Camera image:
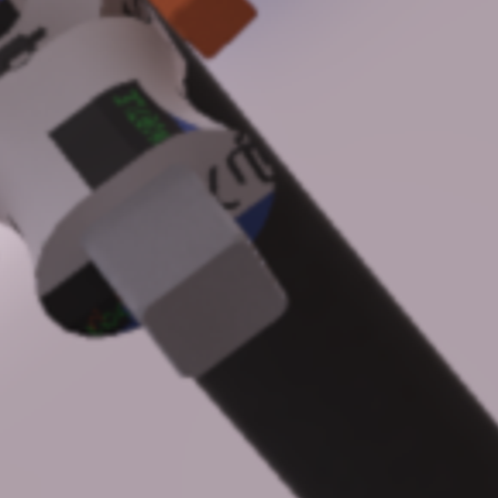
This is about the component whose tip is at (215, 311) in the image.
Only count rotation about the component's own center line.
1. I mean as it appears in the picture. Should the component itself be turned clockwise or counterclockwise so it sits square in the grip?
counterclockwise
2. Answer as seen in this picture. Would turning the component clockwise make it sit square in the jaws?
no
